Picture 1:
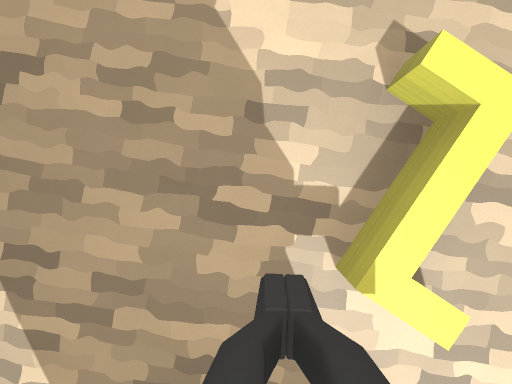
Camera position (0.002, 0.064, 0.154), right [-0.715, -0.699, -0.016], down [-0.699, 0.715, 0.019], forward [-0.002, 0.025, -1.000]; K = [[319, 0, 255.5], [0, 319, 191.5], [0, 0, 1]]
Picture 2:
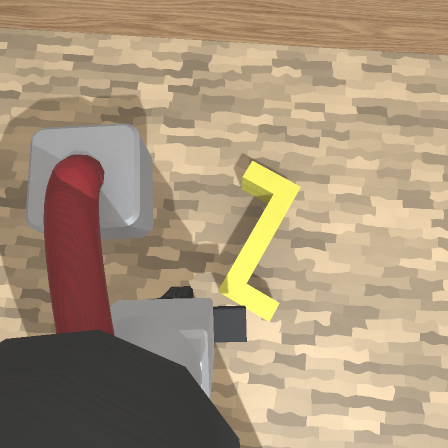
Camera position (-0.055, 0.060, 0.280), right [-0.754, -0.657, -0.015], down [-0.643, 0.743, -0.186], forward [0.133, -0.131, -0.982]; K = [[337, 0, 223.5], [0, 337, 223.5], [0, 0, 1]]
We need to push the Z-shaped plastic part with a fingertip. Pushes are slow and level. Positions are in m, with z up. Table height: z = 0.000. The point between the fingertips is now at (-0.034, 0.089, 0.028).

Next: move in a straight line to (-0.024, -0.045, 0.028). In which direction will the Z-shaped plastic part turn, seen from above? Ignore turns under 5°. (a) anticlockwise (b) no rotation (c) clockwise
c
